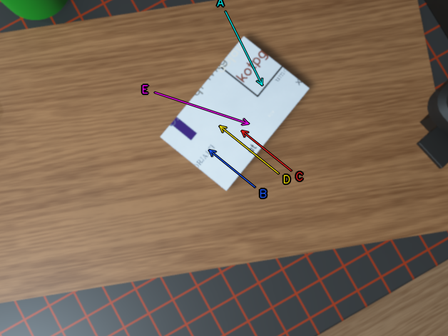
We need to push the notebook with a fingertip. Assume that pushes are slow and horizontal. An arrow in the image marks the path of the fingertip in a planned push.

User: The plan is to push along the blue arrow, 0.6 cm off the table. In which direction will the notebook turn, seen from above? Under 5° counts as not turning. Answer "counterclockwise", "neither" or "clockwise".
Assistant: clockwise
